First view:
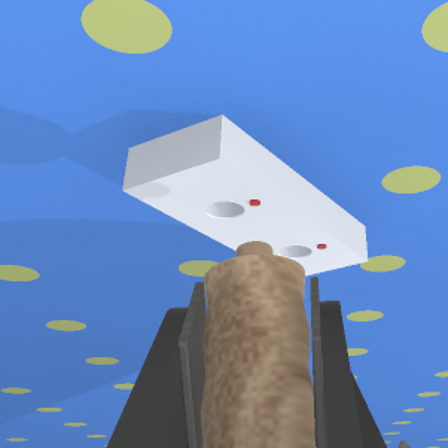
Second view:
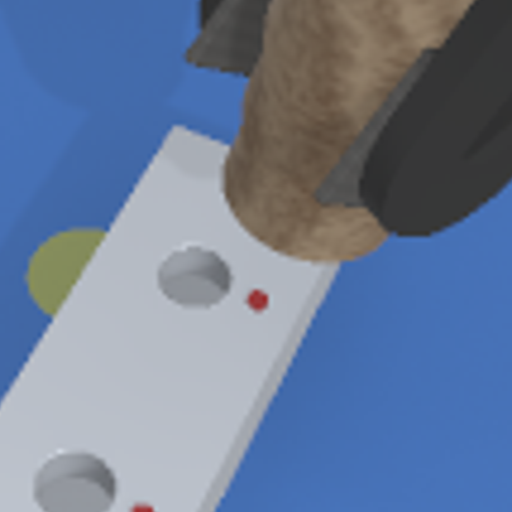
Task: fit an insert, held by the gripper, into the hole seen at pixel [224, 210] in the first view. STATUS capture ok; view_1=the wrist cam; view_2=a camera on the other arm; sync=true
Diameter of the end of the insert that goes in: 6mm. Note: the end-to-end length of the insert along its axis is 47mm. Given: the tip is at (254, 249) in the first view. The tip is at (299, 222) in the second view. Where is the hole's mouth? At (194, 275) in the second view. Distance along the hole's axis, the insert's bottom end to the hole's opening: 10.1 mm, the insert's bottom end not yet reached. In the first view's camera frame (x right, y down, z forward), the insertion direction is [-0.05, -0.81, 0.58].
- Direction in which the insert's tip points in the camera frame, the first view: [-0.10, -0.75, 0.65]
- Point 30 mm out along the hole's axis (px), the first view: (215, 393)
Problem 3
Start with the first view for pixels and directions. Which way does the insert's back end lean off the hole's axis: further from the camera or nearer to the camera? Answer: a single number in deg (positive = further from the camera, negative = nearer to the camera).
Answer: -6
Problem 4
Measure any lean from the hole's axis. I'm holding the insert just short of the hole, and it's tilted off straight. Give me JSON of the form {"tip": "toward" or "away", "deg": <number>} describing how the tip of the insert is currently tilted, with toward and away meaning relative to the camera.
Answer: {"tip": "away", "deg": 6}
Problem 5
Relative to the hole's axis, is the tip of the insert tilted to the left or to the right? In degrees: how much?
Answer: 3° left
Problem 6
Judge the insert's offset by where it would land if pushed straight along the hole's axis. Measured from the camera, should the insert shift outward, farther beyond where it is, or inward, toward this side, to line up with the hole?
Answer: Outward
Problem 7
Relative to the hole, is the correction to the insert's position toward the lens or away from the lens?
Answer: Away from the lens
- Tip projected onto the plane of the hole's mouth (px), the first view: (255, 193)
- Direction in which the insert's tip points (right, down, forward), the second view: [-0.15, 0.64, 0.75]
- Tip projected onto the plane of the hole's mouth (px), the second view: (288, 288)
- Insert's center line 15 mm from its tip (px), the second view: (338, 111)
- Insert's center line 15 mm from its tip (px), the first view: (257, 343)
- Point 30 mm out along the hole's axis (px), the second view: (217, 56)
